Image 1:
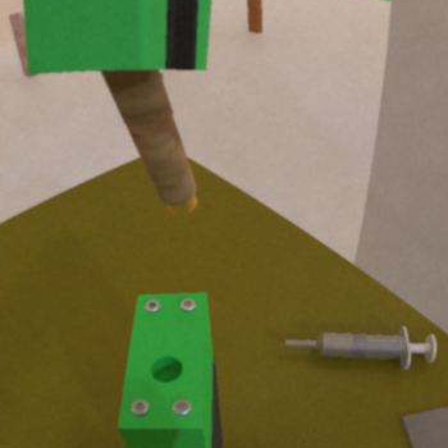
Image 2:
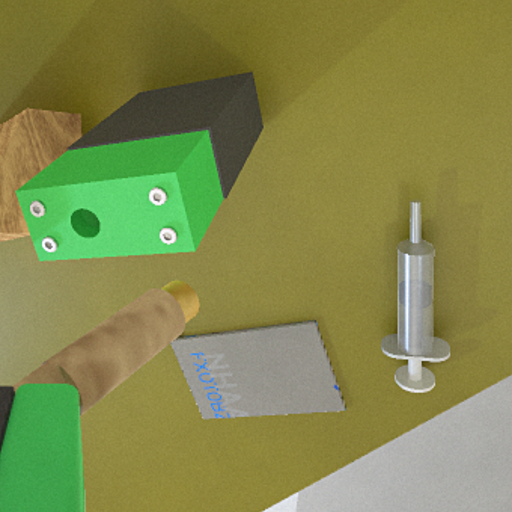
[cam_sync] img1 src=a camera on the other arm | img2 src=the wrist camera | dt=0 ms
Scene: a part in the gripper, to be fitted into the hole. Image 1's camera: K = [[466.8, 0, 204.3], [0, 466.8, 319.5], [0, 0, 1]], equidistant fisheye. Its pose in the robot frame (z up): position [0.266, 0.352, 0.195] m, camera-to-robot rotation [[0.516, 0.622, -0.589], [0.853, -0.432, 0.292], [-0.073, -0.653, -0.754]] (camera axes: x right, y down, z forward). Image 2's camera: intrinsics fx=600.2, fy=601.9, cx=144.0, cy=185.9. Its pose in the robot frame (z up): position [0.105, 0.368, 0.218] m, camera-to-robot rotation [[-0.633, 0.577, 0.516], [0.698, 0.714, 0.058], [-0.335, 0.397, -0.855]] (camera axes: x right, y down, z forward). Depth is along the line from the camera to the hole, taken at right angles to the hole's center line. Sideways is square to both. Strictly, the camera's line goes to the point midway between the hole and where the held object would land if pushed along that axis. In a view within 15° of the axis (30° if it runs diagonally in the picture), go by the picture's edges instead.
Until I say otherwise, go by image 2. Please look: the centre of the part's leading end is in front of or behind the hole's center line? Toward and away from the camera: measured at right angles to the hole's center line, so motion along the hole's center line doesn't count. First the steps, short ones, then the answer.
Image 2: tip at [183, 298], hole at [85, 223]
Image 1: tip at [182, 204], hole at [166, 369]
Let g be the gap along the axis, d the offset away from image 2's camera, and s the offset to the right in image 2
s ≈ 27.0 mm
In image 2 it looks -2.3 mm out along the axis: 0.61 g + 0.78 d - 0.11 s = -2.3
In image 1 it looks 41.2 mm out along the axis: 0.59 g - 0.71 d + 0.39 s = 41.2
Solving: g = 27.3 mm, d = -20.5 mm
So: in front
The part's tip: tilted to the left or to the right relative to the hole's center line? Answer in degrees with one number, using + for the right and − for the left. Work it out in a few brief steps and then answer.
Tip at [183, 298]
30 mm back along its center line: [71, 381]
If it were straight, that would be at [128, 408]
The difference has a component of 58.9 px to the left
At about 6.48 px/mm, that's 58.9 / 6.48 = 9.1 mm
Its rear end leans asin(9.1 / 30) = 18° that way, so its tip points to the right
So: 18
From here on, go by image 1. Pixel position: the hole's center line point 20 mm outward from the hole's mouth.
[154, 318]
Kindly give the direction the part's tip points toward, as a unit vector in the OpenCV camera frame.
[0.18, 0.36, 0.91]
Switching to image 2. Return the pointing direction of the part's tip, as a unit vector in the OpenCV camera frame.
[0.64, -0.31, 0.71]
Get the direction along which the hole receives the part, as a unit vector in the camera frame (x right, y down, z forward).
[0.33, -0.40, 0.85]
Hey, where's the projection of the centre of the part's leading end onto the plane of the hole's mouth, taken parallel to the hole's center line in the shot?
[216, 232]
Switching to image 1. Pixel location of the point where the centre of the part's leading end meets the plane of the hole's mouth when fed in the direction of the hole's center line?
[192, 278]
